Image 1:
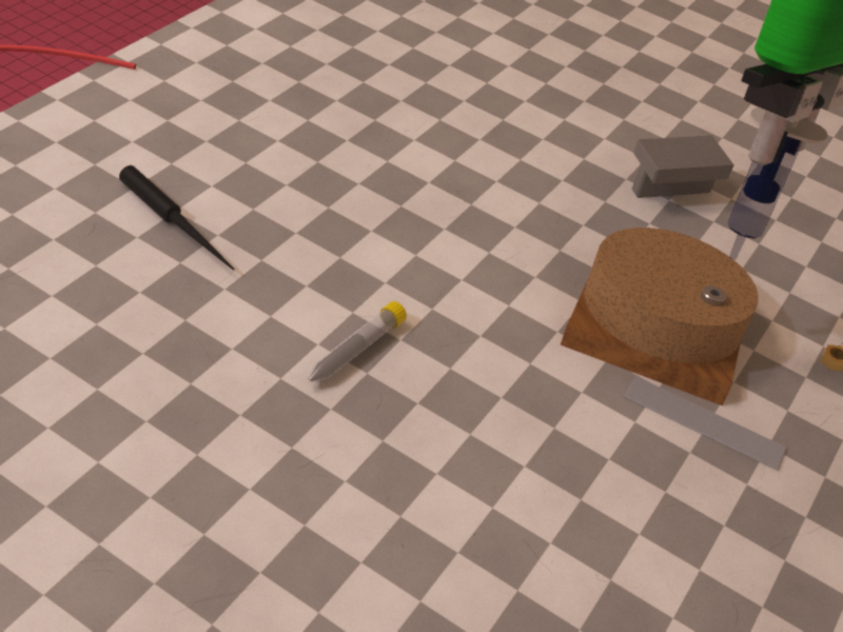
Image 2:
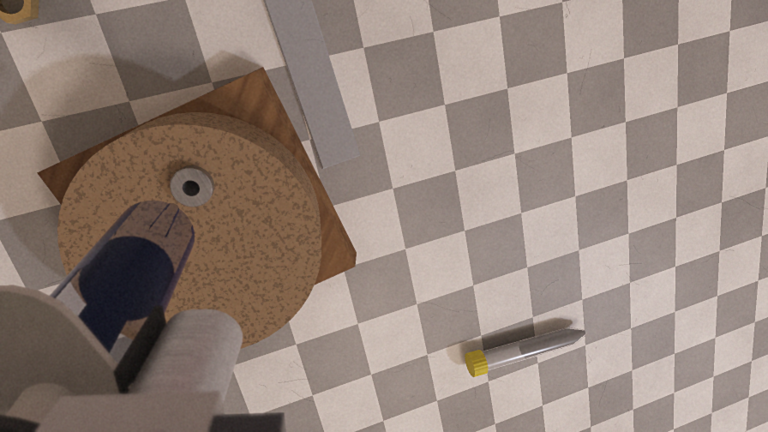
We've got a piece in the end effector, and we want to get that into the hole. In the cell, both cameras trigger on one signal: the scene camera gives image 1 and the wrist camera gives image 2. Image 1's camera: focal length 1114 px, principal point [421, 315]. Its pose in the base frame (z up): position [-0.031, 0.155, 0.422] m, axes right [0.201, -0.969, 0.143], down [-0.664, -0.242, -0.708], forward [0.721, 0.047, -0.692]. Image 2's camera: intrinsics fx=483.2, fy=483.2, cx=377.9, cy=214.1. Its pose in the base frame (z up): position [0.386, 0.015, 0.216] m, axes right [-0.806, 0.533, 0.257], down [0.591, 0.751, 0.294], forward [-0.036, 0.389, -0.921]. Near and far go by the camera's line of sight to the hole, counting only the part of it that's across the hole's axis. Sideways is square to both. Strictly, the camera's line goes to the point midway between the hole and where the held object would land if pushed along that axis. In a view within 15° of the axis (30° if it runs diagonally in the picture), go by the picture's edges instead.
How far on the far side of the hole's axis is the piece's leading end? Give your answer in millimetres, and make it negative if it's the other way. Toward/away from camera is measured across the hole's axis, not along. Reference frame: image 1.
-0.4

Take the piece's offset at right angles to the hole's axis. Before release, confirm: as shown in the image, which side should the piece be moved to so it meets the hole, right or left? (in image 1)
Left

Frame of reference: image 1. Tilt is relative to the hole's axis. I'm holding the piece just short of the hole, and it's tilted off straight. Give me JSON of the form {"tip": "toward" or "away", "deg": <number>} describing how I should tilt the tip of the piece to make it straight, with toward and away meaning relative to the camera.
{"tip": "toward", "deg": 2.4}

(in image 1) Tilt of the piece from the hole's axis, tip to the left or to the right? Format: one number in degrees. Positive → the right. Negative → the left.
0.7
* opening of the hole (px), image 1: [715, 292]
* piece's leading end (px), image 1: [732, 257]
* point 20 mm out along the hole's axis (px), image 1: [728, 261]
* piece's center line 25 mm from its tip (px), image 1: [749, 217]
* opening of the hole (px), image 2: [190, 188]
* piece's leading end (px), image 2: [172, 209]
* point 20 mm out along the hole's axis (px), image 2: [175, 209]
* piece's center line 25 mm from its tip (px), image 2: [149, 245]
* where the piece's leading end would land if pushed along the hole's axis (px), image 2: [190, 185]
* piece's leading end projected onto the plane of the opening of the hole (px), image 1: [716, 294]
